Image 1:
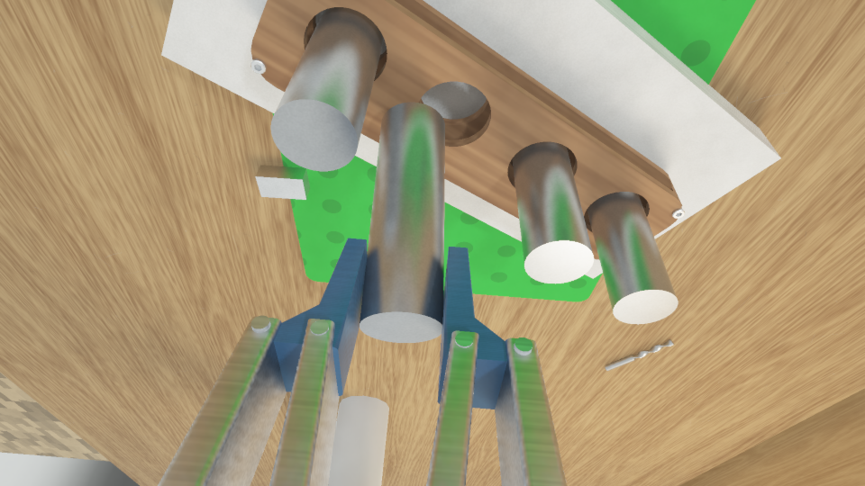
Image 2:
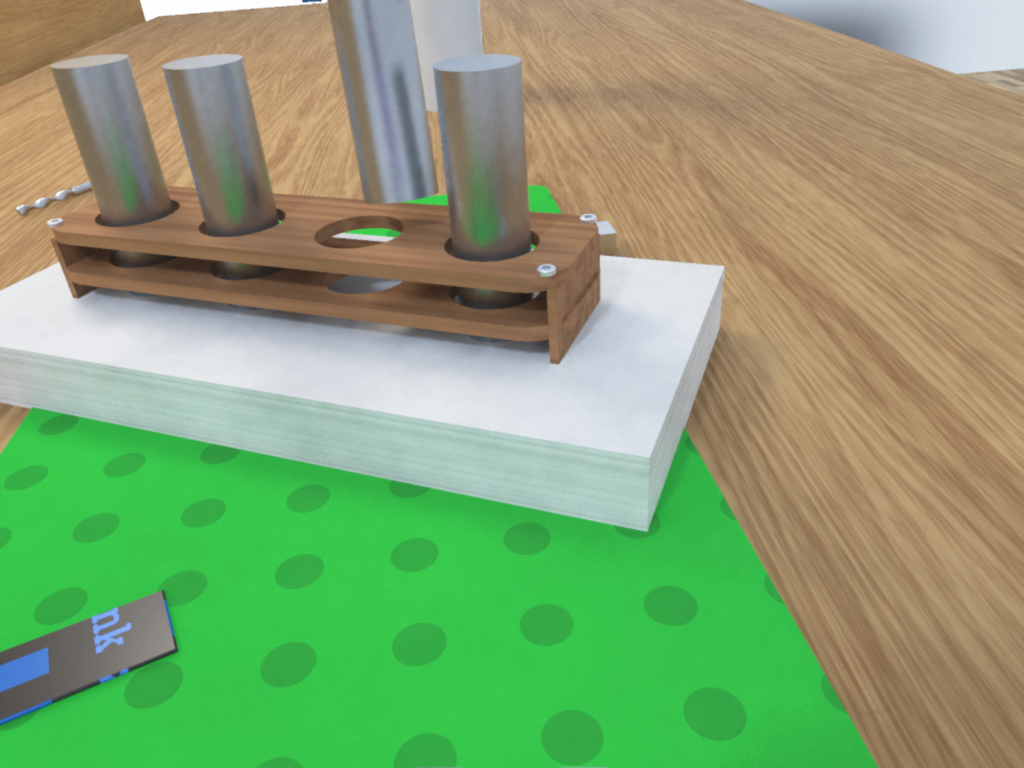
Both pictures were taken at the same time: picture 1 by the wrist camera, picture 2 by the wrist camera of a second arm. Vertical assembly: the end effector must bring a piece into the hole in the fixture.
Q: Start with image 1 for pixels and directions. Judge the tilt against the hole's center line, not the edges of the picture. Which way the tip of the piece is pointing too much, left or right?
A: It points too much to the left.

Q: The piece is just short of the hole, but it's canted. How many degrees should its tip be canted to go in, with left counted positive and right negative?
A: -2°

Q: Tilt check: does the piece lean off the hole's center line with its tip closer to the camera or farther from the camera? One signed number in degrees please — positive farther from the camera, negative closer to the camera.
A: -10

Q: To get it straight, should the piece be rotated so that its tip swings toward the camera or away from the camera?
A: Away from the camera

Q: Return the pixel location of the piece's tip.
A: (413, 127)

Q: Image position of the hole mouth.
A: (453, 116)

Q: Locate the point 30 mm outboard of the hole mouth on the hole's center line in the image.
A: (452, 159)

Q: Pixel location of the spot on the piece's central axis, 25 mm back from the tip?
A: (410, 174)

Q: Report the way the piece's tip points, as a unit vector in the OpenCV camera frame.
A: [0.02, -0.85, 0.52]

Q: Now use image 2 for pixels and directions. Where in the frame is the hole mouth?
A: (359, 231)

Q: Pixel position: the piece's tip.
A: (401, 196)

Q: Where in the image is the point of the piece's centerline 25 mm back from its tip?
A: (389, 122)

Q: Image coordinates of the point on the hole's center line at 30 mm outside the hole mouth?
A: (345, 146)

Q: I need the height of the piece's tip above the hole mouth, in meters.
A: 0.011

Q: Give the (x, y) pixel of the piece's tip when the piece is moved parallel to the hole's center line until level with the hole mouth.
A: (406, 226)

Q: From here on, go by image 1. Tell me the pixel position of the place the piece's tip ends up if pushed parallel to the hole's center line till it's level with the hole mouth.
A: (415, 112)
